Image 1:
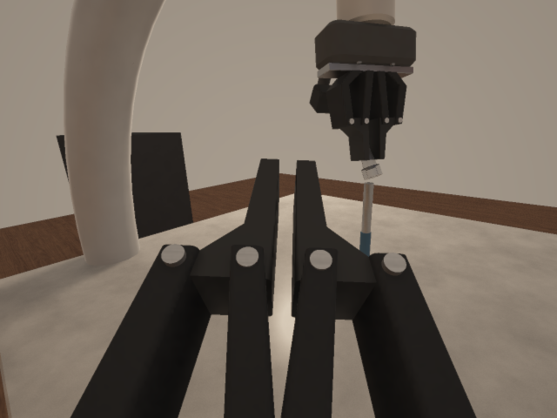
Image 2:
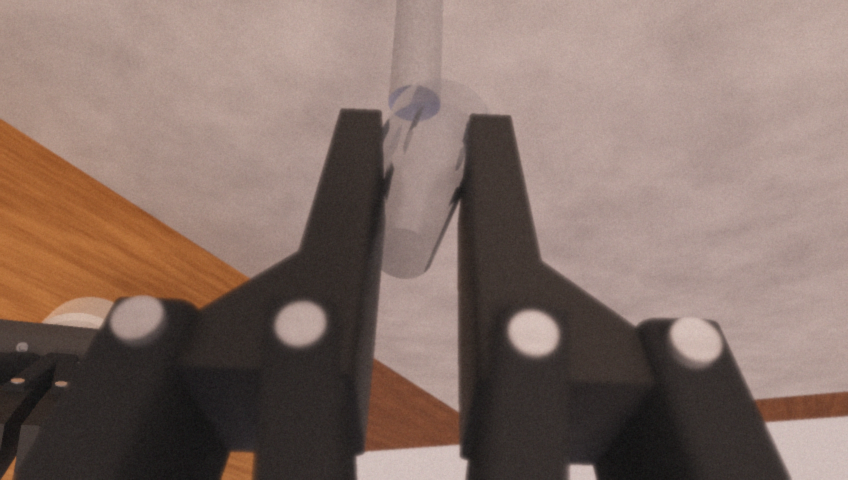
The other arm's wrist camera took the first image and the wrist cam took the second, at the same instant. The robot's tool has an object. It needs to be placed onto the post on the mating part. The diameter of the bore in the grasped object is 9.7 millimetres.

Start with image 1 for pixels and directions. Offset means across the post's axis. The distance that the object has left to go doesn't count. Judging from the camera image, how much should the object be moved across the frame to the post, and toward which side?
3.7 mm toward the left

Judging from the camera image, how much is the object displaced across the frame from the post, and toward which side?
3.7 mm toward the right
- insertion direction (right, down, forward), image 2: [0.03, -0.86, 0.51]

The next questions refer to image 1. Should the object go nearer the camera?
Yes

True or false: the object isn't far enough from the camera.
False
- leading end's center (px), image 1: (373, 177)
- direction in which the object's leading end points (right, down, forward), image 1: [0.29, 0.96, -0.05]
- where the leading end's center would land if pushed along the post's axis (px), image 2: (441, 104)
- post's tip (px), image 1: (369, 183)
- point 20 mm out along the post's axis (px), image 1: (370, 161)
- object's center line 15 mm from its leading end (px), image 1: (368, 162)

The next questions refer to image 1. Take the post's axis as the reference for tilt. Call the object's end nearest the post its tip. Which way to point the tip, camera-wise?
Away from the camera.
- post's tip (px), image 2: (414, 103)
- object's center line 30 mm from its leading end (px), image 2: (410, 224)
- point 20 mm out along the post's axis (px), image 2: (409, 200)
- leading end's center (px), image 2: (440, 128)
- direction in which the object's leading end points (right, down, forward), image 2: [0.15, -0.56, 0.82]
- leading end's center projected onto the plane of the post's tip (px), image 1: (373, 182)
